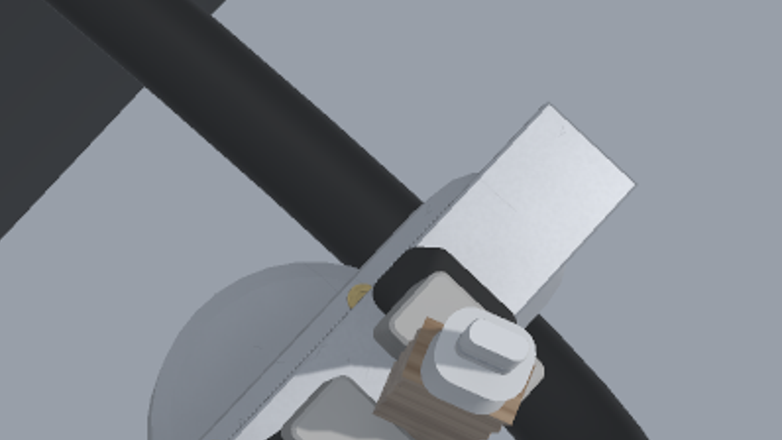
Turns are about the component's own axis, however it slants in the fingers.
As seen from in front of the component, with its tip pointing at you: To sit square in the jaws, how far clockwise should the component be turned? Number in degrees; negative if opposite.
19
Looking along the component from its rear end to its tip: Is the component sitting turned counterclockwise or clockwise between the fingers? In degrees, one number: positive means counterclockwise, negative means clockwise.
-19
